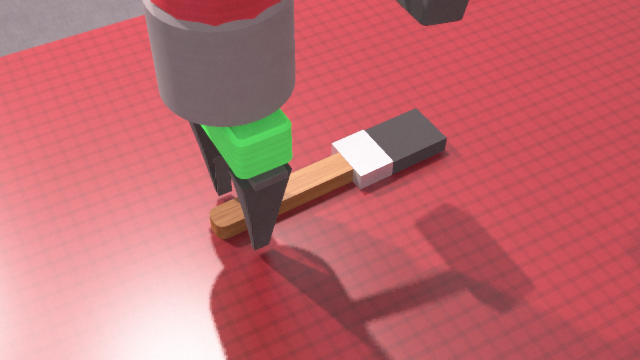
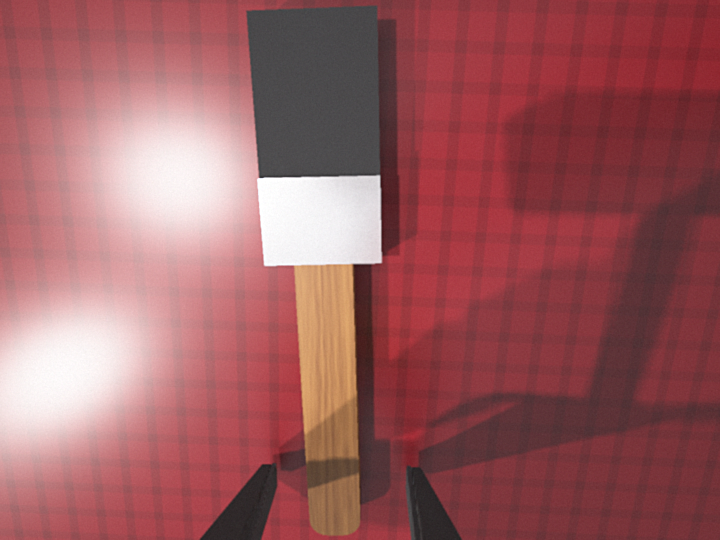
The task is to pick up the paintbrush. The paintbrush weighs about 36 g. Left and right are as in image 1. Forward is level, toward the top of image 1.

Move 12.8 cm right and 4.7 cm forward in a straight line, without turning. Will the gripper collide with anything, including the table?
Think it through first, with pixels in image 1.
Path of the gripper's tip: (241, 217) to (434, 165)
Height above the table: 0.5 cm to 0.5 cm
After 6.1 cm, a finger hits the paintbrush at (319, 160).
Answer: Yes
